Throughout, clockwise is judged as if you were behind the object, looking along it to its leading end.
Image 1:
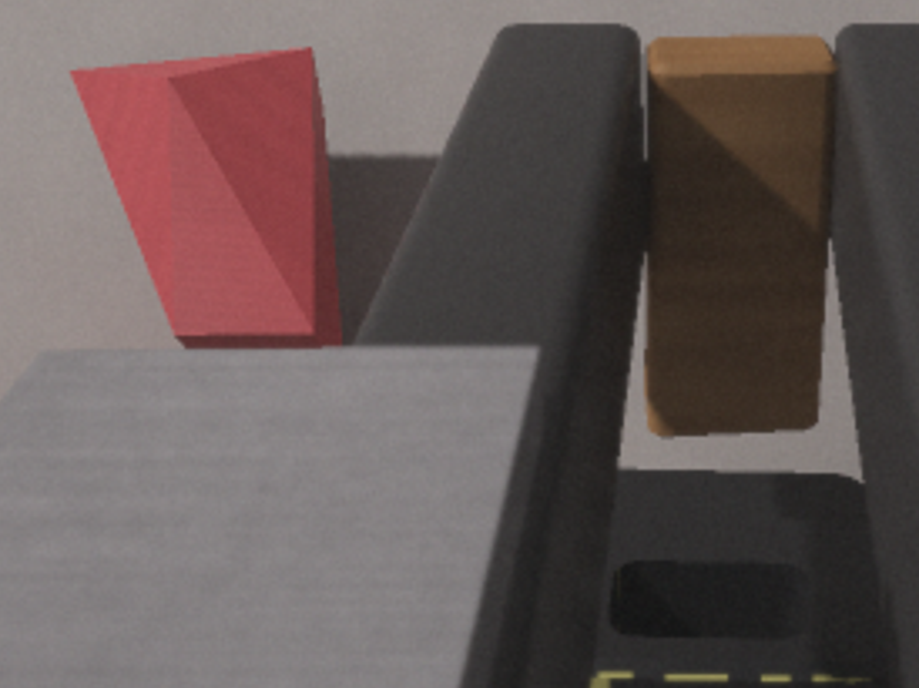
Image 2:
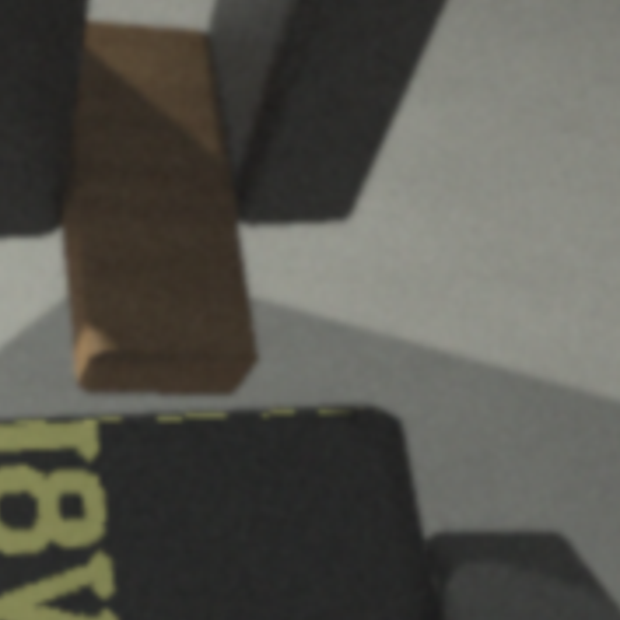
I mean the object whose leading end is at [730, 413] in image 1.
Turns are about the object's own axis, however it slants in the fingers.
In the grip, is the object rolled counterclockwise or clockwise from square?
counterclockwise
